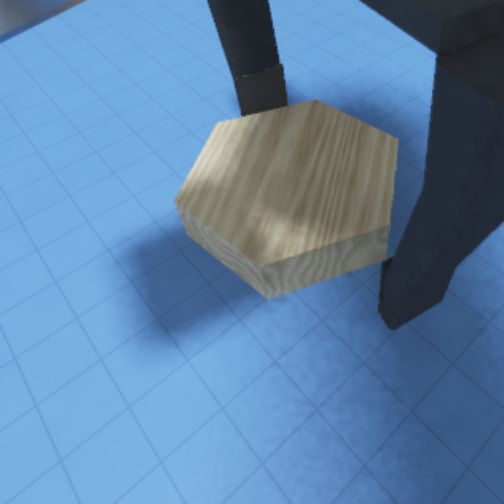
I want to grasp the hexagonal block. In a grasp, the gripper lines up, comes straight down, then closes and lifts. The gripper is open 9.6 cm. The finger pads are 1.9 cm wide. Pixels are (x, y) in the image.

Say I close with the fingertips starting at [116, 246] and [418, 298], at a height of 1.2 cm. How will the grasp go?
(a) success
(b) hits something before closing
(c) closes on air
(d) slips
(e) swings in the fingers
d
